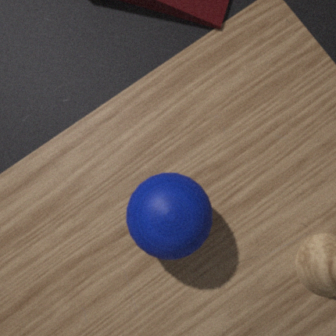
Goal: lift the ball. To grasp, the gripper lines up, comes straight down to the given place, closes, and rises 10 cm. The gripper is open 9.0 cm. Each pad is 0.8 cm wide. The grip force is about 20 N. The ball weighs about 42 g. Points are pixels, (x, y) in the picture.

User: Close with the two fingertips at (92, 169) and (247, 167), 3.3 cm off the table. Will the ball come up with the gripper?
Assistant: No
